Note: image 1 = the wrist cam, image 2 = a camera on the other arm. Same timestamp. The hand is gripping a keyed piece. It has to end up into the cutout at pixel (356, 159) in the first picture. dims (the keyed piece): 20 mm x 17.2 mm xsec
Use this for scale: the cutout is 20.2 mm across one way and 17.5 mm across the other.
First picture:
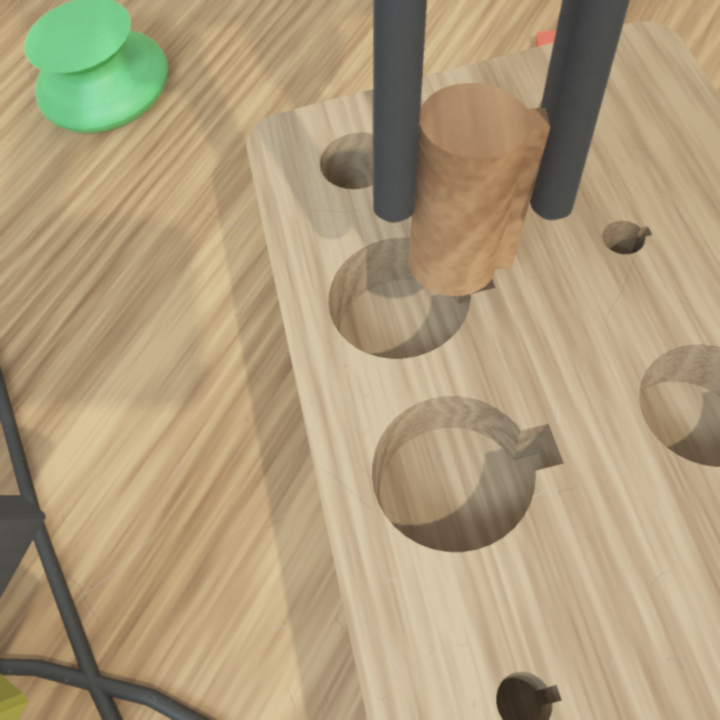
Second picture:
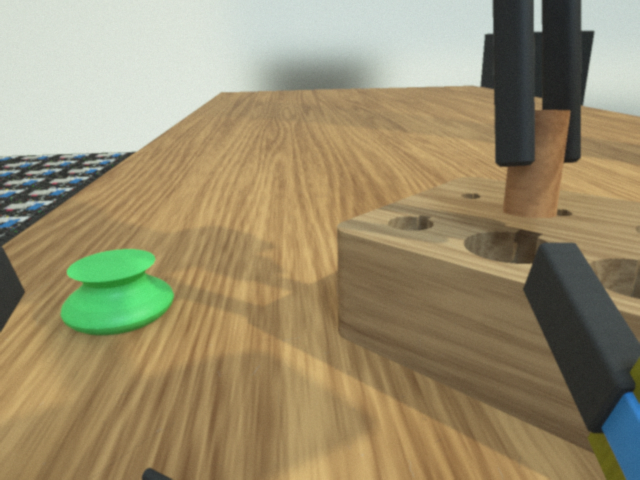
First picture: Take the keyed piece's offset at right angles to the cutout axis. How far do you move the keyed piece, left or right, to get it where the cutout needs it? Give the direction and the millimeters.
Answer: 18.2 mm left
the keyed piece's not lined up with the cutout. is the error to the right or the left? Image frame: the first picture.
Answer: to the right
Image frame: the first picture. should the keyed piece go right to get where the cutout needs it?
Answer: no
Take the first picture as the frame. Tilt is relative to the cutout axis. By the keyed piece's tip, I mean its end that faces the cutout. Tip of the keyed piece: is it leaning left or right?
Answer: Left.
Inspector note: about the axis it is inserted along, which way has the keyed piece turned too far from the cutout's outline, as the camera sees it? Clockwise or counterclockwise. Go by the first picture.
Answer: clockwise
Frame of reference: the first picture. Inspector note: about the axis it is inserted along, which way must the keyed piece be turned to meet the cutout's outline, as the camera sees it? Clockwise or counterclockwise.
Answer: counterclockwise
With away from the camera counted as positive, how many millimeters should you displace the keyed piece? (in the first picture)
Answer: 37.7 mm
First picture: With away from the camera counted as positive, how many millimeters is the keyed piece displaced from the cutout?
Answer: -37.7 mm
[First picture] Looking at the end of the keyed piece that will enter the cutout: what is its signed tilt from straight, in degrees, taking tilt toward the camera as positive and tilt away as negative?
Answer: 4.0°
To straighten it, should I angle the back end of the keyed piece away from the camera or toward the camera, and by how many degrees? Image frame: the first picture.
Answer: Toward the camera, 4.0 degrees
